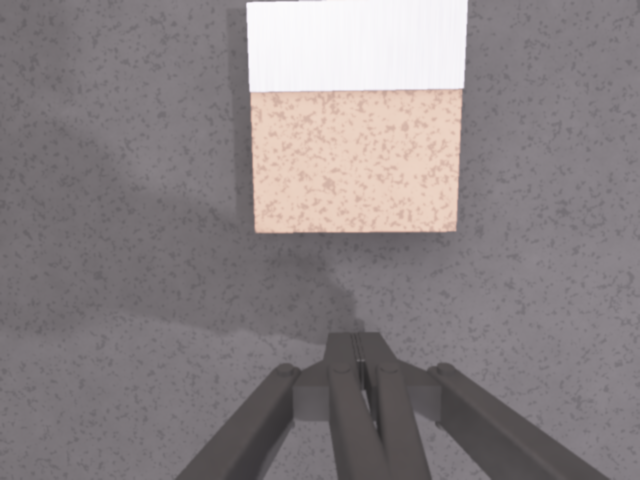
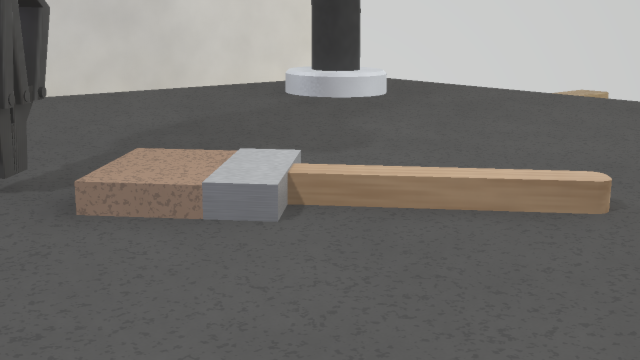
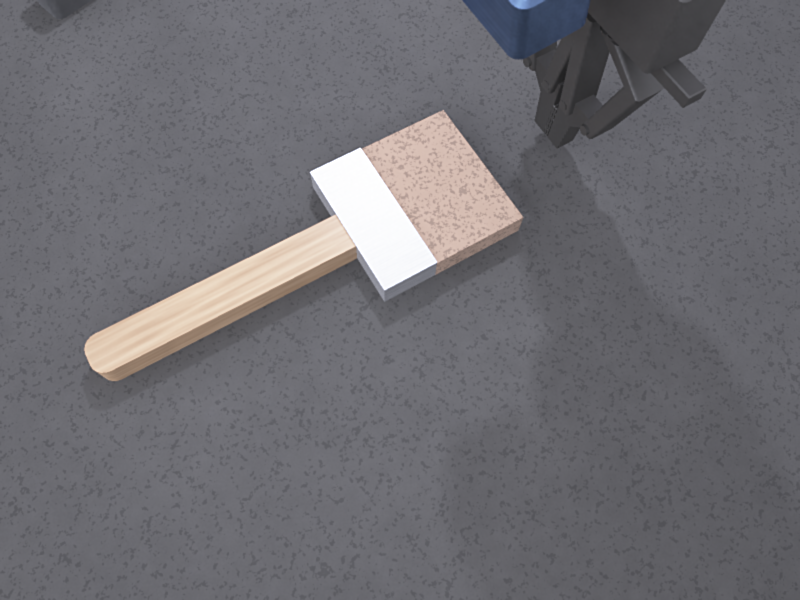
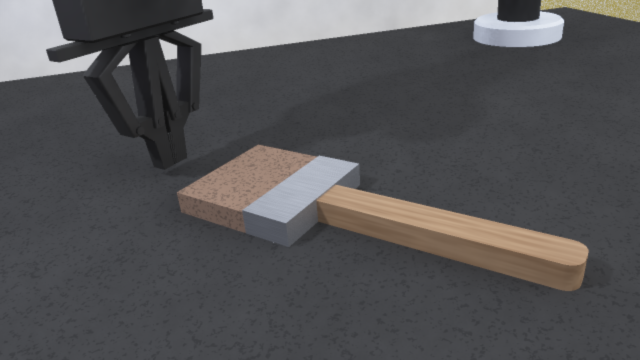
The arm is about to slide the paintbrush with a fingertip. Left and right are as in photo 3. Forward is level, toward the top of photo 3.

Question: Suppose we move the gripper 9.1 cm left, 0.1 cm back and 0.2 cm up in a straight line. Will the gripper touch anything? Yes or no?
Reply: Yes
